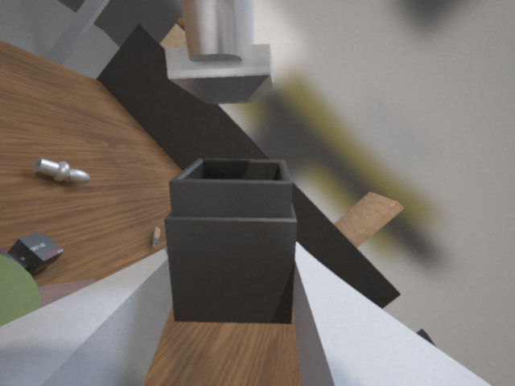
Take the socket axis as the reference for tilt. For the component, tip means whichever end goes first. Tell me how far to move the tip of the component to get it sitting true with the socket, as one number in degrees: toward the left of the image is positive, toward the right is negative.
2°
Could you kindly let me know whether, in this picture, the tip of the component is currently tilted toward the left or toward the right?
The tip is tilted toward the right.
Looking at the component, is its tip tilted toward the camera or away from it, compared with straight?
toward
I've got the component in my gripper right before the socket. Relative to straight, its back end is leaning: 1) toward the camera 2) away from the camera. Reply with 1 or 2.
2
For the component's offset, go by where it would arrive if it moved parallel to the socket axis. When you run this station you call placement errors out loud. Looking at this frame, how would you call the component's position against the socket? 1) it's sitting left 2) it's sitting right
1
